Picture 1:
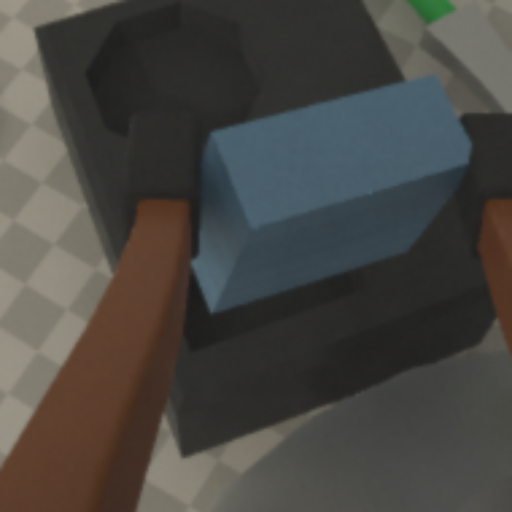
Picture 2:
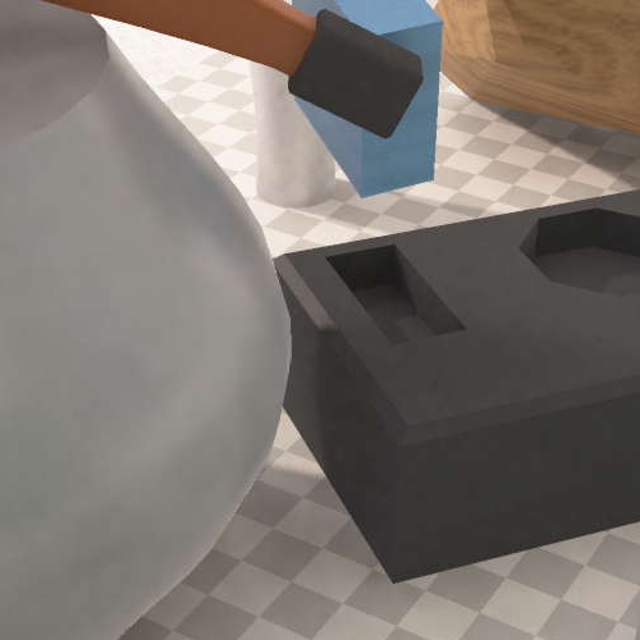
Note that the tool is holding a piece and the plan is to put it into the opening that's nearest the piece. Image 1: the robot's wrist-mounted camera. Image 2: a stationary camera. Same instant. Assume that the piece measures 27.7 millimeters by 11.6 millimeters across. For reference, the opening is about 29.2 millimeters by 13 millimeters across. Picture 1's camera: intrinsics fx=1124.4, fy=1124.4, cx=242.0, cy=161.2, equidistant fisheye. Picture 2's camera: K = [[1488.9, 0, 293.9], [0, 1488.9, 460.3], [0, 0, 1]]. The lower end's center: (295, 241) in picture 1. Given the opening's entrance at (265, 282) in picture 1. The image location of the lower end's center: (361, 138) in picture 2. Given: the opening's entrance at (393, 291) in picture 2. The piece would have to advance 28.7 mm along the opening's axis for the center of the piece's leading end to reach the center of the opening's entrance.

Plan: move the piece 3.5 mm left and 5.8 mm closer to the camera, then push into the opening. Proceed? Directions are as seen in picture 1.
No. That move goes the wrong way. Swing the piece's top 9° left, pivoting on its lower end. Shift the piece 3.5 mm left and 5.8 mm farther from the camera. Then guide it straight in.
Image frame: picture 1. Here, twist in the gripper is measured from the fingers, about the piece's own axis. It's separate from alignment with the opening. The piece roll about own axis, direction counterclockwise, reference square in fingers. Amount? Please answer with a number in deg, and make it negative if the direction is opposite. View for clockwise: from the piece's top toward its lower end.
22
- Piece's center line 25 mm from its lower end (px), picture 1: (346, 151)
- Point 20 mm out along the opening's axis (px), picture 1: (270, 227)
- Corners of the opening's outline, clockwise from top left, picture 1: (161, 277), (335, 216), (369, 287), (190, 352)
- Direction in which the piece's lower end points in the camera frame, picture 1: [-0.18, 0.45, 0.87]
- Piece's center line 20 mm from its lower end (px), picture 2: (363, 20)
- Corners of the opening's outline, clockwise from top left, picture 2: (324, 257), (394, 244), (466, 329), (391, 344)
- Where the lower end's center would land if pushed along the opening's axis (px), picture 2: (356, 300)
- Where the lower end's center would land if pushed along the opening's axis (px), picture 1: (283, 320)
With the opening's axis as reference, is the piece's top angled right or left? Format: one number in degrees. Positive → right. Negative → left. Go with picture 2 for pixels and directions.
-1
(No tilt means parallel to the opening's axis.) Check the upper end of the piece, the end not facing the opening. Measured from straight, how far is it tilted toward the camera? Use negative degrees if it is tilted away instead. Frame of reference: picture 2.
9°
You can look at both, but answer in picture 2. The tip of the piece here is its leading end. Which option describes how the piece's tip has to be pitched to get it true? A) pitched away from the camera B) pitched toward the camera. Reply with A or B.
B
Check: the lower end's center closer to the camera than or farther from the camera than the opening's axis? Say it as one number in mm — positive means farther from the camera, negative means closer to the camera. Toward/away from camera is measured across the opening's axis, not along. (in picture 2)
-3.0
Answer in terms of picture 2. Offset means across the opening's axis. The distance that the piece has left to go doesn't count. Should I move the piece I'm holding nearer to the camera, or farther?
I should move it farther.
